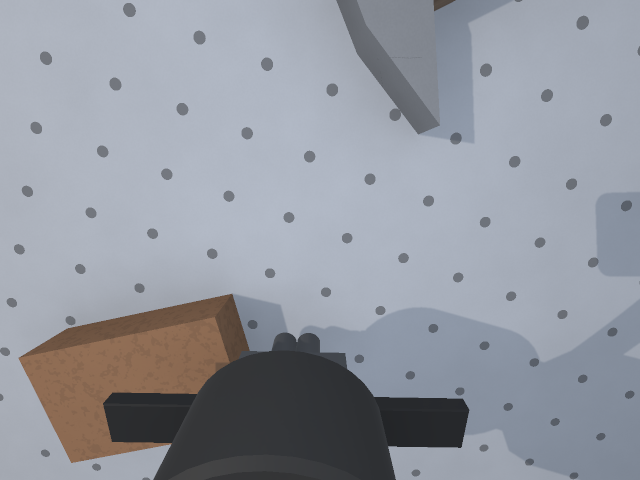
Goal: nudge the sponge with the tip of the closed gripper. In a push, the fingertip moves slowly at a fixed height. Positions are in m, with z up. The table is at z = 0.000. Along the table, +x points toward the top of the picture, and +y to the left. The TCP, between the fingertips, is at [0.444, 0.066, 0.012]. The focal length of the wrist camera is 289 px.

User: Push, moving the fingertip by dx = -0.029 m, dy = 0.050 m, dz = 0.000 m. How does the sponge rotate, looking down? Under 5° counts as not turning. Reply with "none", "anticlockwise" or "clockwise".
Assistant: clockwise

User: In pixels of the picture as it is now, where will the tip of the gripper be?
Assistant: [205, 392]

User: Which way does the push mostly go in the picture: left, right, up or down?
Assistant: left

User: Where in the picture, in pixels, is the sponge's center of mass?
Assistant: [154, 375]

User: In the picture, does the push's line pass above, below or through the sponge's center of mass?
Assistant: Below it

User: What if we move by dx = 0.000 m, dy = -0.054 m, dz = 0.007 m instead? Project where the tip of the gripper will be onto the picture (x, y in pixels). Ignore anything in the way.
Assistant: [404, 351]

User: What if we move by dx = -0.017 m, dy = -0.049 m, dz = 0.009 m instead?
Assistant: [393, 384]

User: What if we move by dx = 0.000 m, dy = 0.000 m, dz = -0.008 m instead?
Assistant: [298, 336]
